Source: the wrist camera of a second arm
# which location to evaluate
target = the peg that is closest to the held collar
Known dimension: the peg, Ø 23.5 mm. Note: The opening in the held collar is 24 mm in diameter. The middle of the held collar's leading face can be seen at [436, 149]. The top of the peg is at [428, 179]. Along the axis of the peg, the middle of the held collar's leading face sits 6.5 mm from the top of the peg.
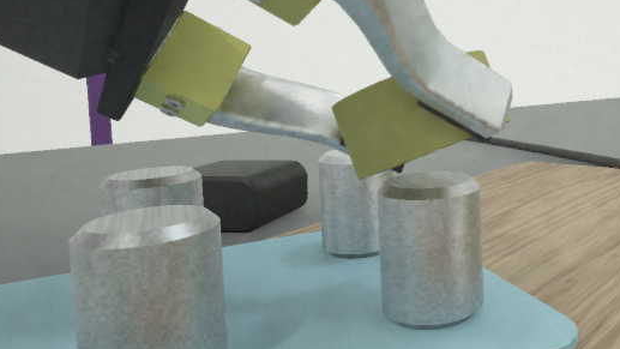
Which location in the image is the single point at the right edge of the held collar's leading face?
[510, 120]

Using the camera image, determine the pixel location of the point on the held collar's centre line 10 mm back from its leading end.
[420, 109]

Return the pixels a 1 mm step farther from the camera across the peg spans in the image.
0.9

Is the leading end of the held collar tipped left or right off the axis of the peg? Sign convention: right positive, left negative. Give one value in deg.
19

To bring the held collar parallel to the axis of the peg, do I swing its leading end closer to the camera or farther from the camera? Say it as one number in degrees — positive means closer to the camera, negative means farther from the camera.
-8

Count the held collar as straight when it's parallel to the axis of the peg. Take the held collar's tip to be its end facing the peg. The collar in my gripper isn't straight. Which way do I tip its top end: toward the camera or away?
Toward the camera.

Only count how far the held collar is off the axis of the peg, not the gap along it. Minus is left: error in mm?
2 mm

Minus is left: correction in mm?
-2 mm
